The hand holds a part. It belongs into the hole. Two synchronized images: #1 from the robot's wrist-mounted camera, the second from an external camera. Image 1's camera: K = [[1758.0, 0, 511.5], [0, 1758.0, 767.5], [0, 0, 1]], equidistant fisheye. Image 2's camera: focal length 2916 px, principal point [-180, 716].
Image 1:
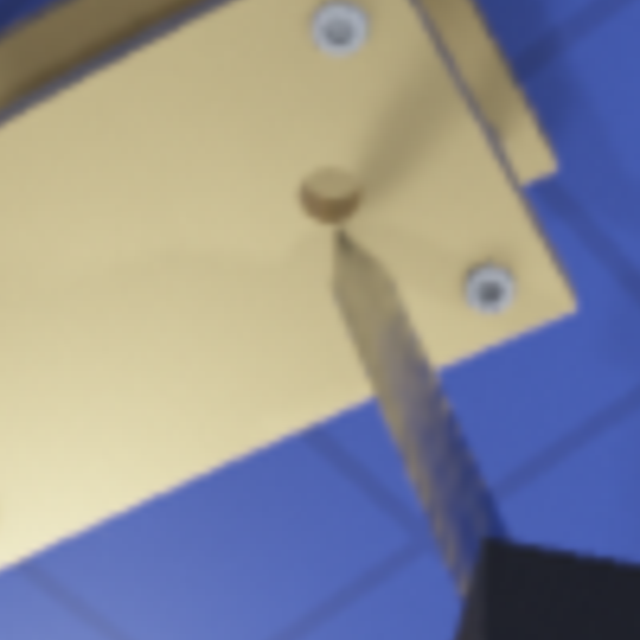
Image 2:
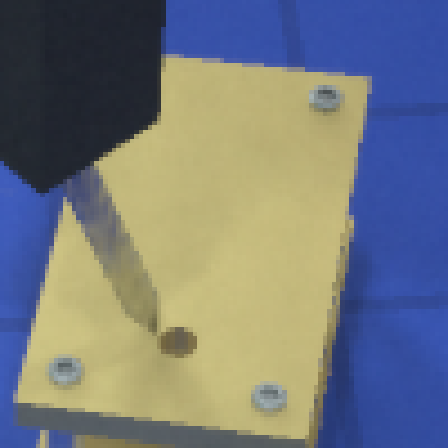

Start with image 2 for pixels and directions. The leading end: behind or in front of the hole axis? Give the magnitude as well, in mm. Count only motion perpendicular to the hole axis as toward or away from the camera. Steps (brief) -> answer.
Image 2: leading end at [155, 332], hole at [178, 342]
Image 1: leading end at [337, 231], hole at [330, 195]
Let g be the gap along the axis, d the offset away from image 2's camera, and s the offset to the right in image 2
s ≈ -2.9 mm
In image 2 it looks 1.1 mm out along the axis: 0.66 g + 0.75 d = 1.1
In image 1 it looks 0.9 mm across the axis (right is positive): -0.75 d - 0.66 s = 0.9
Solving: g = 0.1 mm, d = 1.4 mm
So: 1.4 mm behind
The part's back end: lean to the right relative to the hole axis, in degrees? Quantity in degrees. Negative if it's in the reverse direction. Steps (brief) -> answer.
Leading end at [155, 332]
30 mm back along its center line: [90, 200]
If it were straight, that would be at [162, 165]
The difference has a component of 70.3 px to the left
At about 8.4 px/mm, that's 70.3 / 8.4 = 8.4 mm
Its back end leans asin(8.4 / 30) = 16° that way, so its leading end points to the right
So: -16
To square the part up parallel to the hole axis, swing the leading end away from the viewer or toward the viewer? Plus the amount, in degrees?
9° toward
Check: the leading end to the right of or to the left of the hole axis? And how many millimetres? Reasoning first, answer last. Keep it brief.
Leading end at [155, 332], hole at [178, 342]
Gap along the axis ≈ 0.3 mm
Pushed straight in, it lands at [155, 334]
Its miss has a component of 22.7 px to the left
Scale that way ≈ 7.86 px/mm
Offset = 22.7 / 7.86 = 2.9 mm
So: 2.9 mm left
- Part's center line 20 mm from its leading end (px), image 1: [405, 385]
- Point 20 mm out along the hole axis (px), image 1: [316, 321]
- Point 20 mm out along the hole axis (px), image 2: [183, 233]
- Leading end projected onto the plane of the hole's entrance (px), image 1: [338, 229]
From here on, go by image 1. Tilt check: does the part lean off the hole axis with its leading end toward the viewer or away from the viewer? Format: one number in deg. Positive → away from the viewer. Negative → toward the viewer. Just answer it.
-7
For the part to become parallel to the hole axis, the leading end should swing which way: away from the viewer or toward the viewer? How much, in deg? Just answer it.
7° away
